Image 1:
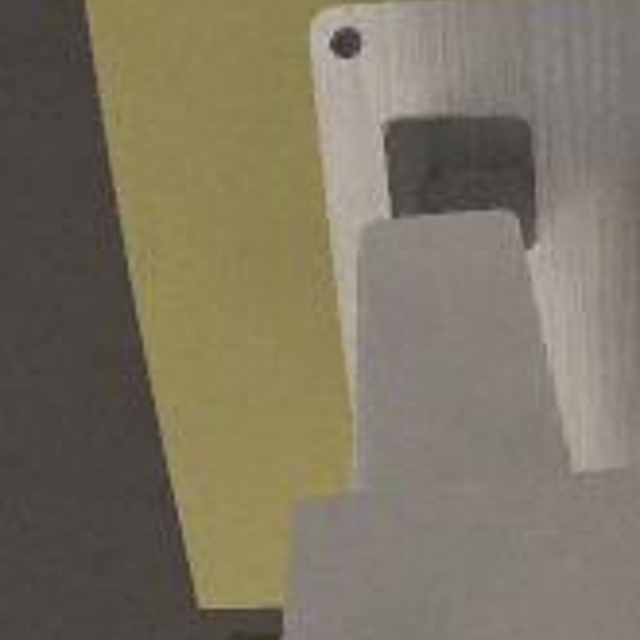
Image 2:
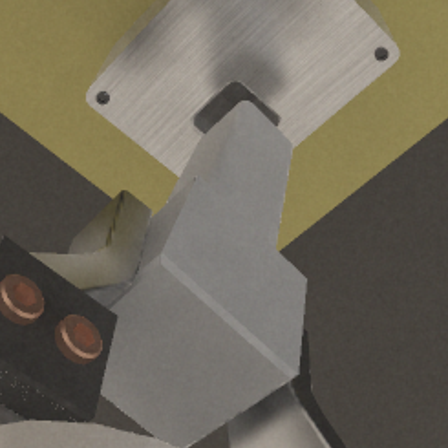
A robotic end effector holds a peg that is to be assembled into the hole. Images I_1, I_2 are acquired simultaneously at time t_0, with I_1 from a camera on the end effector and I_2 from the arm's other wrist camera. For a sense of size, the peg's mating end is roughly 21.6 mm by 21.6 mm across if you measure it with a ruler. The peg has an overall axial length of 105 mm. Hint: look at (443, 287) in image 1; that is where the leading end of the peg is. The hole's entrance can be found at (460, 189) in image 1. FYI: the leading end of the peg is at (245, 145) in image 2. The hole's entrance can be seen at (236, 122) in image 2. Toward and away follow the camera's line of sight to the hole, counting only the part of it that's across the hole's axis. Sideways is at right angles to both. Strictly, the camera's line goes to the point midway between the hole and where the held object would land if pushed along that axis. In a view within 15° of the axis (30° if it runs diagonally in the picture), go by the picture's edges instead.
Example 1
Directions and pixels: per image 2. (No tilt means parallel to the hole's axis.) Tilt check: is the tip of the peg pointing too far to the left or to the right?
right
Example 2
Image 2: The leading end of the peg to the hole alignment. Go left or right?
left
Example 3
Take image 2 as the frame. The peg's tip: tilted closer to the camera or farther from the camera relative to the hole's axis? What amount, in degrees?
7° farther
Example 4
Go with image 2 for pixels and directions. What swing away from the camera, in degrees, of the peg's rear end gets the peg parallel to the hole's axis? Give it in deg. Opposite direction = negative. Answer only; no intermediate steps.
7
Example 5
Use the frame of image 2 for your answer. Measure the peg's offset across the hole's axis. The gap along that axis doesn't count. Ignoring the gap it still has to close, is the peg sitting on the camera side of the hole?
Yes
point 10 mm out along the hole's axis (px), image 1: (452, 213)
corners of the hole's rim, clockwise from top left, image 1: (380, 122), (531, 116), (538, 256), (393, 260)
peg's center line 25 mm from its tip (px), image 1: (451, 373)
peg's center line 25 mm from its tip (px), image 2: (234, 178)
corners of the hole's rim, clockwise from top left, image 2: (188, 123), (235, 79), (283, 122), (237, 163)
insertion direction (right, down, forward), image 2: [0.00, -0.61, 0.79]
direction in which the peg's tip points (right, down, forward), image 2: [0.09, -0.50, 0.86]
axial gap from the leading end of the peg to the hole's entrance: 24 mm
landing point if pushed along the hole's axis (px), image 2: (247, 111)
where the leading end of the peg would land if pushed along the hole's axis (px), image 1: (463, 224)
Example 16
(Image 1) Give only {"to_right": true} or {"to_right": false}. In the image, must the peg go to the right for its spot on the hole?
{"to_right": false}
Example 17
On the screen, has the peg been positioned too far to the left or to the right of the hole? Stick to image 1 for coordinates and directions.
It has been positioned too far to the right.
